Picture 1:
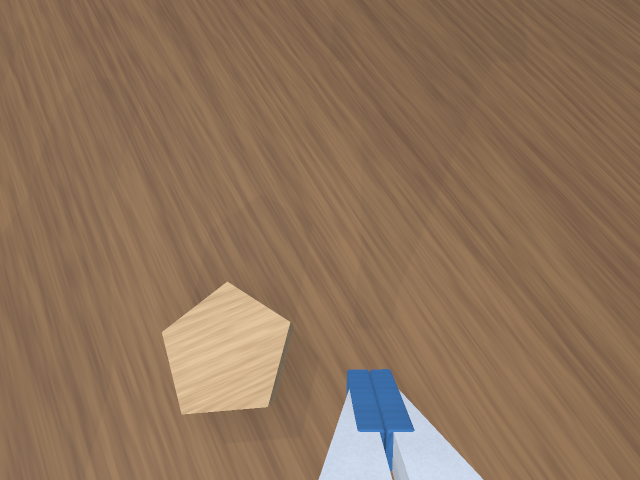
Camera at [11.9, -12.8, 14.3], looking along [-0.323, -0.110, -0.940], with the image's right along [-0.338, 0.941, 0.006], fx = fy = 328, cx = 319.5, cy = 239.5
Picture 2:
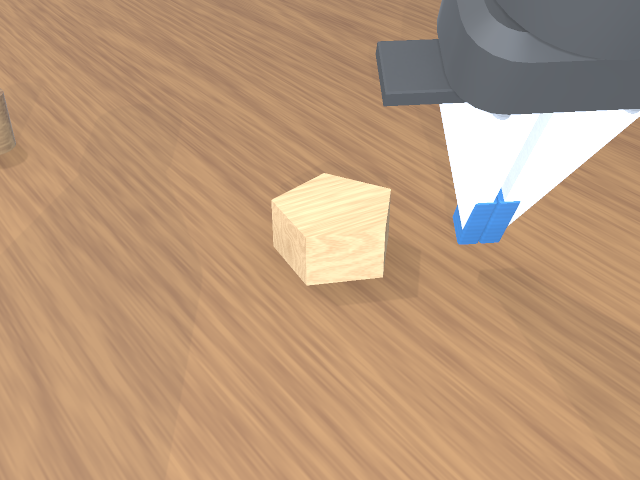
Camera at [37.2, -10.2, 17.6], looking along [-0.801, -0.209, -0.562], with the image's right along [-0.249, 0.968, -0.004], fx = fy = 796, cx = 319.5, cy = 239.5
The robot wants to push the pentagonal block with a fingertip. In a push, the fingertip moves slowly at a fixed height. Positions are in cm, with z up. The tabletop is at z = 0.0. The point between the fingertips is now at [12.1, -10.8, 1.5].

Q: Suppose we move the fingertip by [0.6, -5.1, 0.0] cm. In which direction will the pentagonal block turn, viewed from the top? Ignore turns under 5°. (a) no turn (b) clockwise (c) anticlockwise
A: a

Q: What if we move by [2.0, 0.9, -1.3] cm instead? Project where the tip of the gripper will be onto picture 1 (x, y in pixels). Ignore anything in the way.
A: [370, 446]

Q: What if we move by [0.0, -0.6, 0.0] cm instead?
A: [351, 378]

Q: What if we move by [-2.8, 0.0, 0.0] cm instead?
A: [389, 311]

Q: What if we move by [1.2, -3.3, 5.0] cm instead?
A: [237, 402]

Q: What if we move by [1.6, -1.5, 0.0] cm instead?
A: [314, 415]

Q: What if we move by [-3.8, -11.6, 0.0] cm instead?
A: [139, 197]
